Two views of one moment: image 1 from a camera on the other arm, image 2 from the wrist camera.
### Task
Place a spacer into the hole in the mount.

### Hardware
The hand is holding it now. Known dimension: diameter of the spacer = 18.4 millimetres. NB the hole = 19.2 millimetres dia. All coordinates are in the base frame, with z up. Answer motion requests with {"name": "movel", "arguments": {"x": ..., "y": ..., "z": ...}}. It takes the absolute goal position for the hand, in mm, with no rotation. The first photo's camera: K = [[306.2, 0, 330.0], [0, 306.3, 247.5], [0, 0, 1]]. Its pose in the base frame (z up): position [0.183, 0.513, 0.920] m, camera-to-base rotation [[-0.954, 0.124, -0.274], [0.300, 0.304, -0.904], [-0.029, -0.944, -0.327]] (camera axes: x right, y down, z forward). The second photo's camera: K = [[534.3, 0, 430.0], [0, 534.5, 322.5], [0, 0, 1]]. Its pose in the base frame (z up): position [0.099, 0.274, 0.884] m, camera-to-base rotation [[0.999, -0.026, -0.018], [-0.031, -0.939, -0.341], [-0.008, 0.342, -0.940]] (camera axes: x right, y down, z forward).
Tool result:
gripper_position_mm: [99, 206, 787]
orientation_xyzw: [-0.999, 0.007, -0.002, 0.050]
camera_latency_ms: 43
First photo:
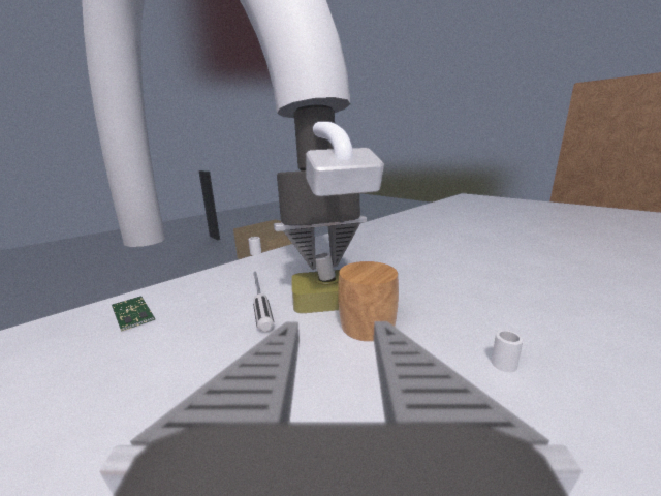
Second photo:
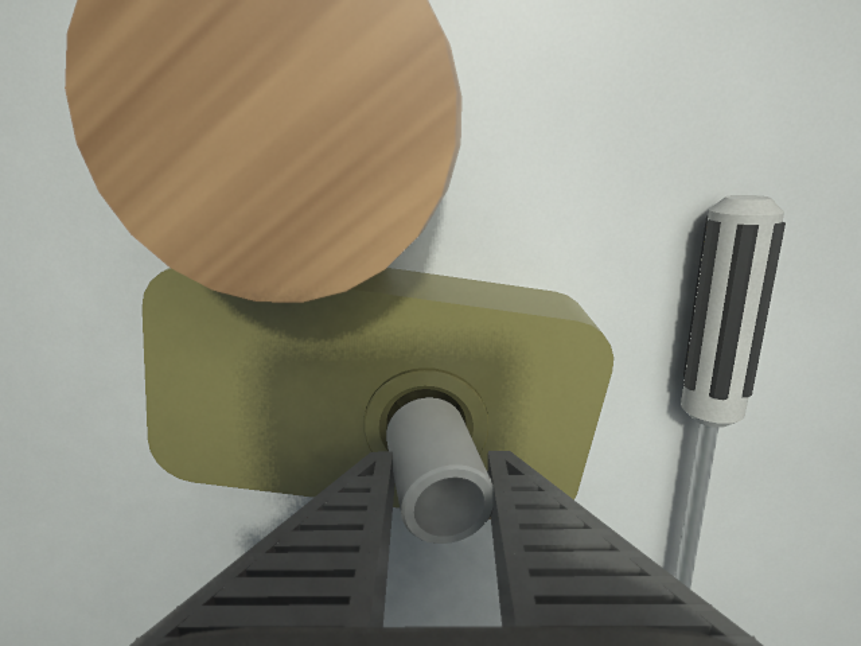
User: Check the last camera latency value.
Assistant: 43 ms
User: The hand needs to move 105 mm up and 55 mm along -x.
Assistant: {"name": "movel", "arguments": {"x": 44, "y": 206, "z": 892}}
